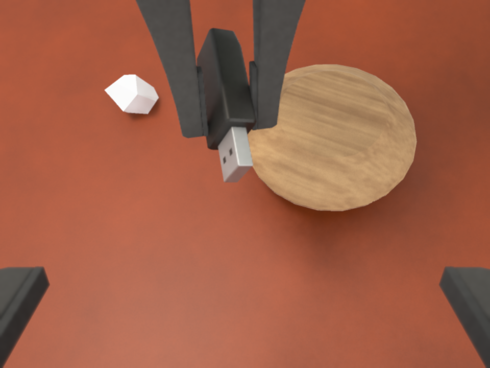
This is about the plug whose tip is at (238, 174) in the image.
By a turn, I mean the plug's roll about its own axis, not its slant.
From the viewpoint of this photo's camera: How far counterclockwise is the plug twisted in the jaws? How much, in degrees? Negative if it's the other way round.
-19
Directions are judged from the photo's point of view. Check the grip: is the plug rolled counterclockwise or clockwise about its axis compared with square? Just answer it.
Clockwise
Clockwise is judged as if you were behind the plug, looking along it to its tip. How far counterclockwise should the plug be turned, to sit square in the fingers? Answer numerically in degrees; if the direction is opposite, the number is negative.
-19
